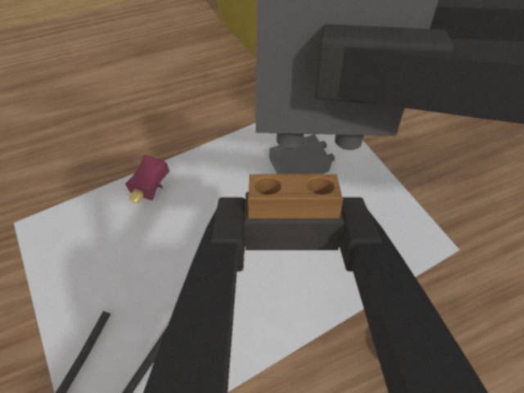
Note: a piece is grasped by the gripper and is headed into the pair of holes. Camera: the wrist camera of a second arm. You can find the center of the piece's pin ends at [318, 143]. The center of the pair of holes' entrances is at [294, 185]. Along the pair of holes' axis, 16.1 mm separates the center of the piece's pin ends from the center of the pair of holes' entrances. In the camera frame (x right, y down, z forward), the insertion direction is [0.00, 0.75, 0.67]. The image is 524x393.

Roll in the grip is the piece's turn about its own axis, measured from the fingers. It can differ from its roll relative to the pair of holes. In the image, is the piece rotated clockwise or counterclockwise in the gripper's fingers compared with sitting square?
counterclockwise
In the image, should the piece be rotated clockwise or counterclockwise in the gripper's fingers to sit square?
clockwise
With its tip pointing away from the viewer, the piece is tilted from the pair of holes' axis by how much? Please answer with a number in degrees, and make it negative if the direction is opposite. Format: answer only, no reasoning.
0
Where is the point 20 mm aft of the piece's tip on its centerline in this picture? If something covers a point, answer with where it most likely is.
[328, 76]
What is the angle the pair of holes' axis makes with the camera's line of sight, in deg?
50
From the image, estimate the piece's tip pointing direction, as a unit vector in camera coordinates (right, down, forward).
[-0.02, 0.75, 0.67]
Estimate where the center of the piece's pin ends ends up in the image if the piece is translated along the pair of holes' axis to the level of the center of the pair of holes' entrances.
[313, 185]
